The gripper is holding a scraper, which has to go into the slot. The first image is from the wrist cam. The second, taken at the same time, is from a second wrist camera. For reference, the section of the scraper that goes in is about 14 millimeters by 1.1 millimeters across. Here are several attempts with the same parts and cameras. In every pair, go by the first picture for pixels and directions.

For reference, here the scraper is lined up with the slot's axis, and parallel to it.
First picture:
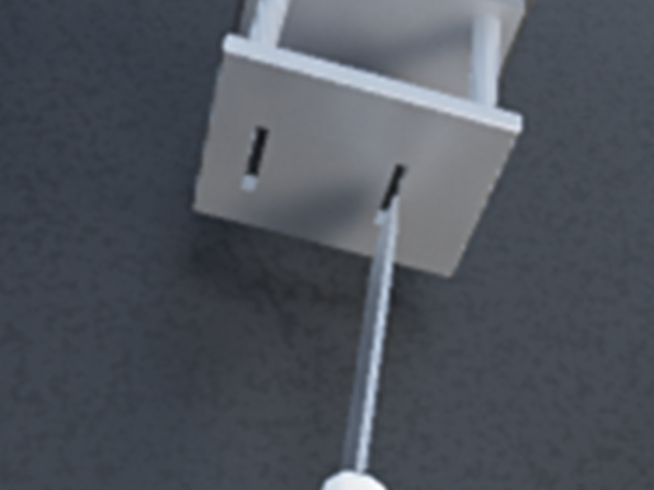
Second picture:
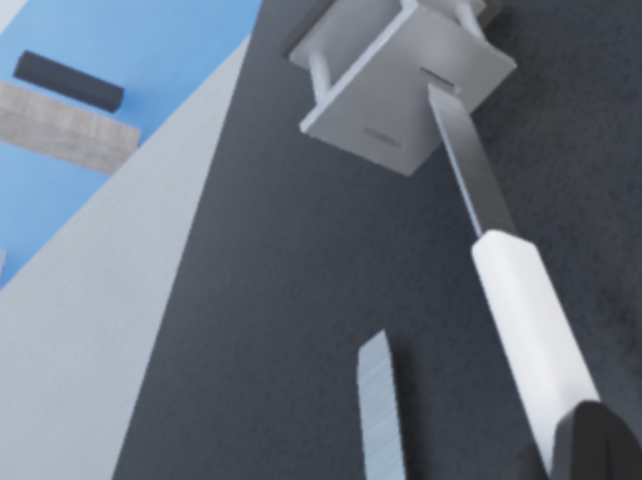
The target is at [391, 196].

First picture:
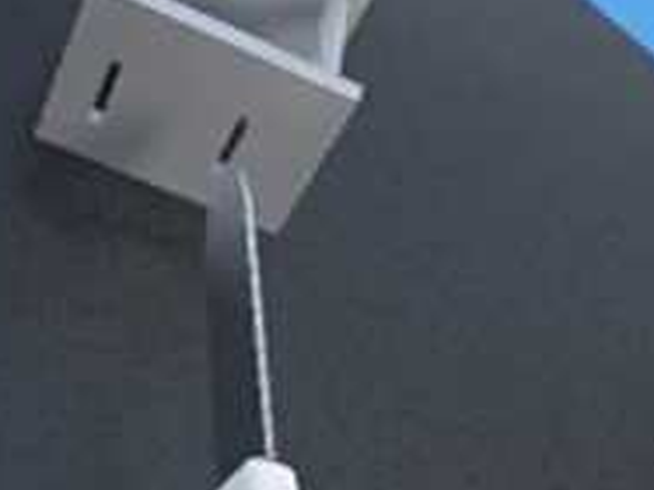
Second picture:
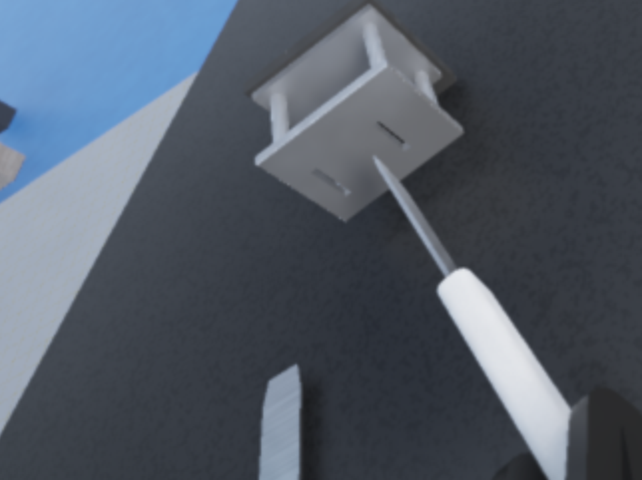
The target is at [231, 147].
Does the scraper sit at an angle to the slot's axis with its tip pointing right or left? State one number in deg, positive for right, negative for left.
-12

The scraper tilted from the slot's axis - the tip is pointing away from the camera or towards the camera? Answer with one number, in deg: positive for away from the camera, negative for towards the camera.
-2
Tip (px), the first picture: [224, 190]
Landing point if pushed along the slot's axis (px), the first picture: [241, 117]

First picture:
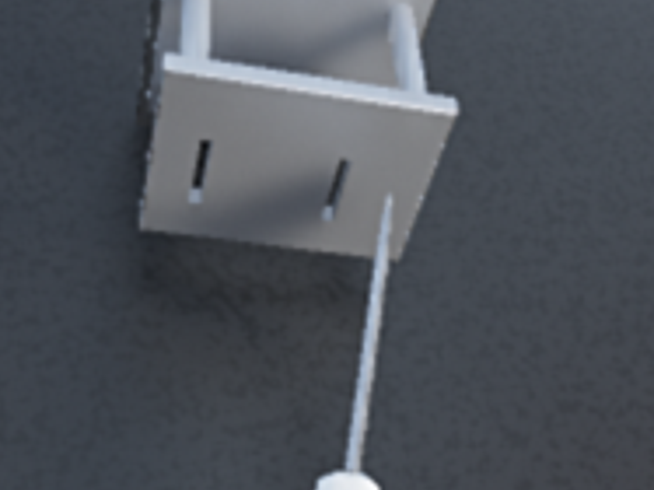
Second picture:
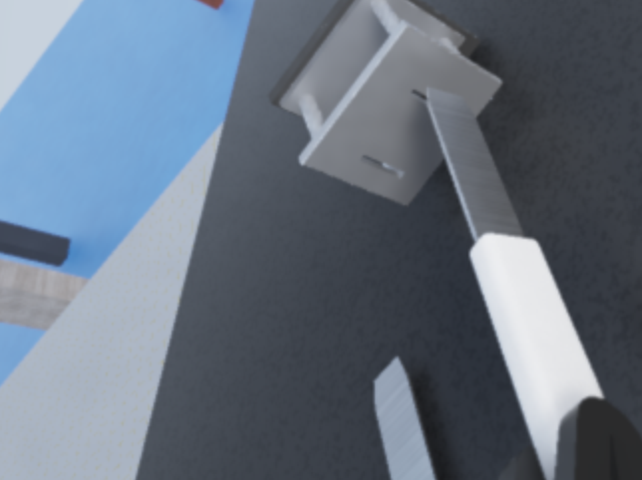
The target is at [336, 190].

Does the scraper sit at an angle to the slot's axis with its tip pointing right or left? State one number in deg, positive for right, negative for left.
10

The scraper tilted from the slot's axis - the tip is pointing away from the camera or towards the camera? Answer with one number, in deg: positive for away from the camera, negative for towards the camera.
2
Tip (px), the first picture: [388, 217]
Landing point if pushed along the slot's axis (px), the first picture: [383, 174]
